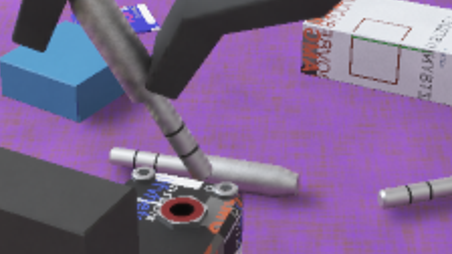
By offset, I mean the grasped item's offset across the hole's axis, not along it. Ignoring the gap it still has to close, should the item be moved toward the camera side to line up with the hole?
Yes
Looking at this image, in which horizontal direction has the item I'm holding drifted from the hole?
To the right.
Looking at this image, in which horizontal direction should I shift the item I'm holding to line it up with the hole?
To the left.
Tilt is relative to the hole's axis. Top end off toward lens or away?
away
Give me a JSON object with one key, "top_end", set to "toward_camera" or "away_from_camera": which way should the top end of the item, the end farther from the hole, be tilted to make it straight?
{"top_end": "toward_camera"}
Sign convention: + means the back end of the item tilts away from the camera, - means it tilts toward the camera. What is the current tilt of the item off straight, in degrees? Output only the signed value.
+2
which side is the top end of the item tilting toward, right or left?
left
